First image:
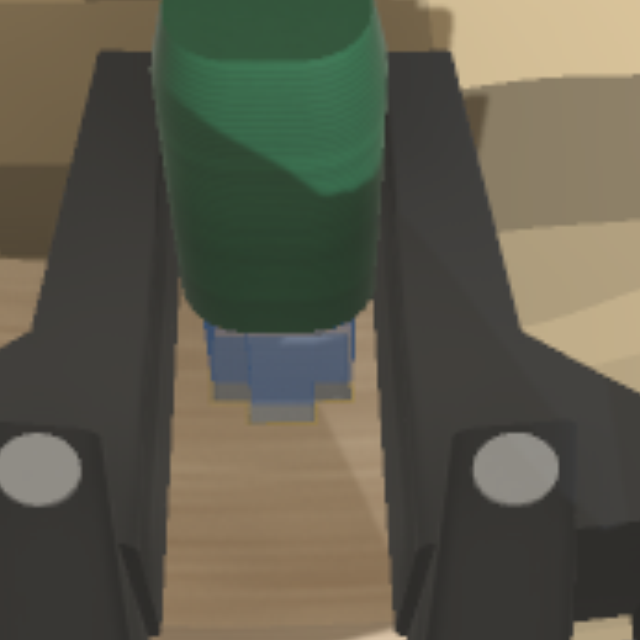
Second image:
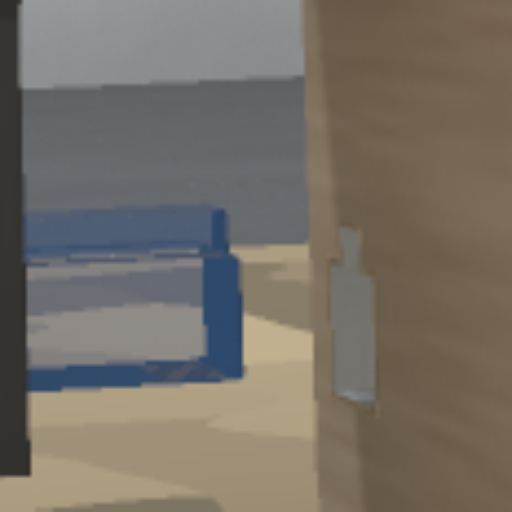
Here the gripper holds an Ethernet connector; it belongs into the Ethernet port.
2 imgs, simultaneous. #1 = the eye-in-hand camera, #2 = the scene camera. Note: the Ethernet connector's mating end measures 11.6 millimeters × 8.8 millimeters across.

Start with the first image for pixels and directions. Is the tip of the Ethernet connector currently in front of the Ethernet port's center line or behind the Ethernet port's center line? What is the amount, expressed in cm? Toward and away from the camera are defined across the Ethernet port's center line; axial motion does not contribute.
0.2 cm in front

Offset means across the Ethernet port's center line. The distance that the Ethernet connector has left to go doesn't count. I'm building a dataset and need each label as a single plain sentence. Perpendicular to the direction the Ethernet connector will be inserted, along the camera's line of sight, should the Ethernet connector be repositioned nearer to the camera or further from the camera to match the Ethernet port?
It should be repositioned further from the camera.

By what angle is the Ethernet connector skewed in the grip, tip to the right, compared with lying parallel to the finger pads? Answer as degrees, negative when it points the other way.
1

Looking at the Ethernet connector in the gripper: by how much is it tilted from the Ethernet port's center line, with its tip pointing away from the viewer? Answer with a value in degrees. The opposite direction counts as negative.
0

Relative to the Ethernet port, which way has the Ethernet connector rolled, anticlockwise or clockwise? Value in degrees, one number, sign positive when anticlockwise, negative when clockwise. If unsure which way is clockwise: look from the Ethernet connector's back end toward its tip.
-1
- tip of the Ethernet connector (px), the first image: (282, 352)
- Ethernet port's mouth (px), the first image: (280, 368)
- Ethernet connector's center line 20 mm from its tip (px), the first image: (277, 239)
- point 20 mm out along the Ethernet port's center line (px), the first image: (280, 265)
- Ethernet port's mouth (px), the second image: (353, 335)
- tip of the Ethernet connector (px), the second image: (222, 308)
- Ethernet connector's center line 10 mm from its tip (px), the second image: (40, 318)
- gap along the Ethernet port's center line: 0.7 cm
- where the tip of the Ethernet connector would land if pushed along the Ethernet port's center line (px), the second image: (351, 301)
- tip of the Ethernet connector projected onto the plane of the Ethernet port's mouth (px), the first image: (282, 385)
